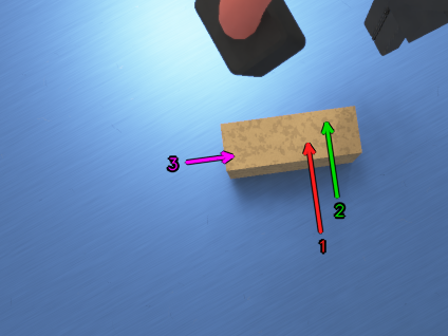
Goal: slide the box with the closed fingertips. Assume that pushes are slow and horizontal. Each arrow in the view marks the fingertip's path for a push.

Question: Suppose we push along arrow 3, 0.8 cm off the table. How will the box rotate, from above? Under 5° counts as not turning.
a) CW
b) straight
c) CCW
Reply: b
